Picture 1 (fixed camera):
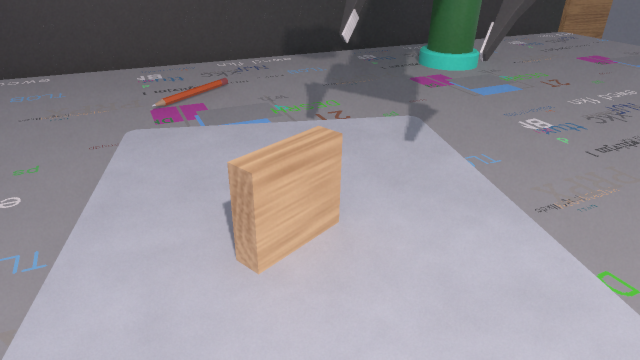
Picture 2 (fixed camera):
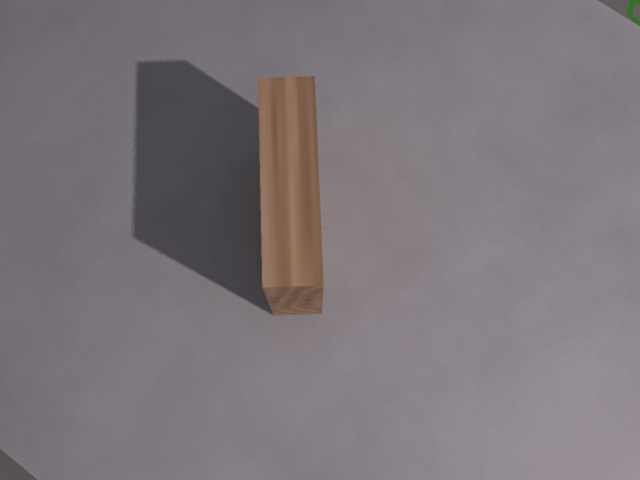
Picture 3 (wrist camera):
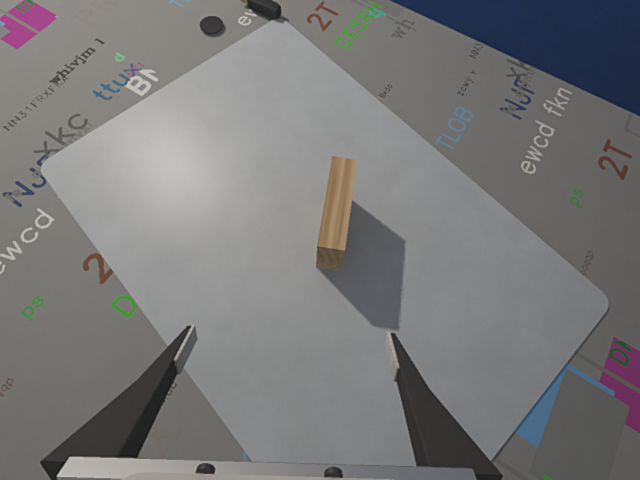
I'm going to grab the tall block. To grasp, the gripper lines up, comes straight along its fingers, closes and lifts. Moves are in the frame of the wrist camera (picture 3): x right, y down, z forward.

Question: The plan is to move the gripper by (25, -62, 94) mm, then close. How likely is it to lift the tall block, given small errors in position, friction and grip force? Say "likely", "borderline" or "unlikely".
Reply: likely
